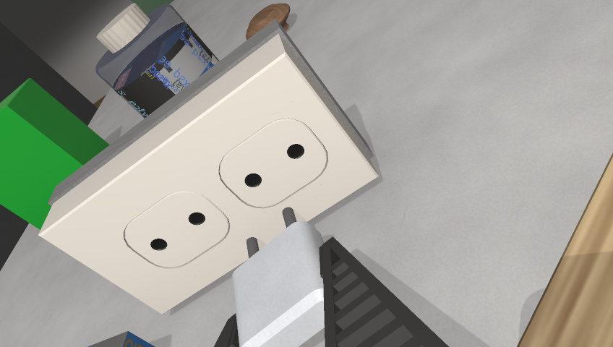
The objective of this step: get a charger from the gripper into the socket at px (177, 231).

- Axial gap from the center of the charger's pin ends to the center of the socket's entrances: 1 mm

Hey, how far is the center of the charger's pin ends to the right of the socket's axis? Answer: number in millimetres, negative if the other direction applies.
35

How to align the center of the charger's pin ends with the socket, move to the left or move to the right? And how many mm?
35 mm left

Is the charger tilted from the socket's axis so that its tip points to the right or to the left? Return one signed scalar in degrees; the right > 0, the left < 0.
-3
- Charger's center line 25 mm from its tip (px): (279, 270)

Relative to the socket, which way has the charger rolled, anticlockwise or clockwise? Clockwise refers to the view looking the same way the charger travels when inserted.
Anticlockwise

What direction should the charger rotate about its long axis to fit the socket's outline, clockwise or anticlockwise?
Clockwise
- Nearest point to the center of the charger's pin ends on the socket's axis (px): (177, 233)

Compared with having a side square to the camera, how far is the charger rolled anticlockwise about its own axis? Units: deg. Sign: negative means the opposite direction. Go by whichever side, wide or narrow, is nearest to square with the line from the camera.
32

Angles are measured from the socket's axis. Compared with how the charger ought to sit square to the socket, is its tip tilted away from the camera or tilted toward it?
Away from the camera

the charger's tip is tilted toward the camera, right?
no
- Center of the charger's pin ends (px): (269, 225)
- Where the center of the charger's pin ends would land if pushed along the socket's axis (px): (269, 224)
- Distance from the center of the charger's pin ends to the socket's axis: 35 mm
